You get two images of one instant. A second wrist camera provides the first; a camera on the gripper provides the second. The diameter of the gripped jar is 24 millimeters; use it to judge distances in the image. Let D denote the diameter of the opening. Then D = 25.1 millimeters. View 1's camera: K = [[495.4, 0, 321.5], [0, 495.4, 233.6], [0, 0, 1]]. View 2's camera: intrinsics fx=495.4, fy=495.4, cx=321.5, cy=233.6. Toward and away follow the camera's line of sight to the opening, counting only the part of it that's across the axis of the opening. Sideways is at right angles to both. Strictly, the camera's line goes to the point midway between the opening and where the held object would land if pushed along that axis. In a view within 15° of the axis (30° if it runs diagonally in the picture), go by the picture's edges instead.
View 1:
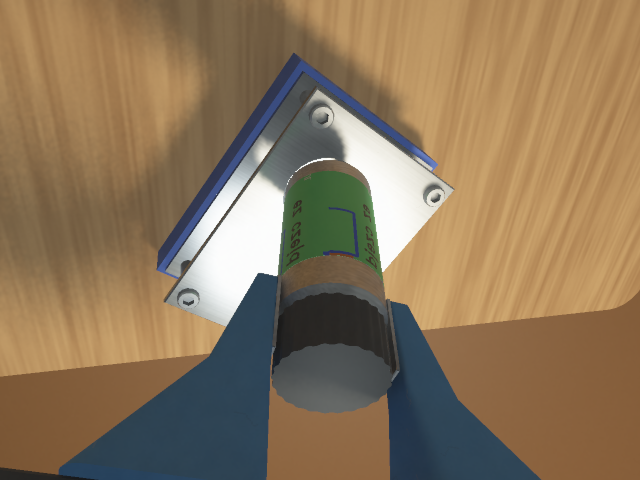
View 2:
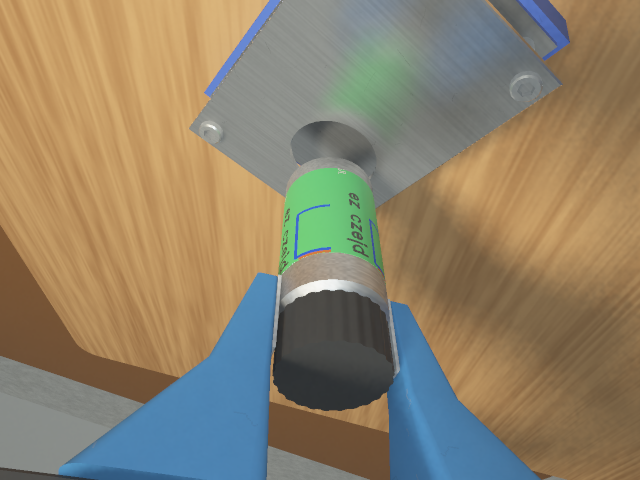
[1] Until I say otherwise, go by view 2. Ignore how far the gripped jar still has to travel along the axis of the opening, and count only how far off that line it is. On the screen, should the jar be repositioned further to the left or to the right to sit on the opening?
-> It should be repositioned further to the left.
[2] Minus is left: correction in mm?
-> -1.9 mm
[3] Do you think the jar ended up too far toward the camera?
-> No
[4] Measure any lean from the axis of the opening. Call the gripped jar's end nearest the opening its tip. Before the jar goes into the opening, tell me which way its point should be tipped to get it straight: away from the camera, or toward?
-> Toward
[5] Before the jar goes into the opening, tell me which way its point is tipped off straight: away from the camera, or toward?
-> Away
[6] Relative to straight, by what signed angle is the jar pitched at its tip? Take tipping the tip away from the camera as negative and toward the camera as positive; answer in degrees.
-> -12°
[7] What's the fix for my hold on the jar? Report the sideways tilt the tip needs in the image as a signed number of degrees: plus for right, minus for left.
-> 11°
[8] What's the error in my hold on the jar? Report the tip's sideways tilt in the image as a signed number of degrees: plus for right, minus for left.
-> -11°
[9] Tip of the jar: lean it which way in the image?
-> Right
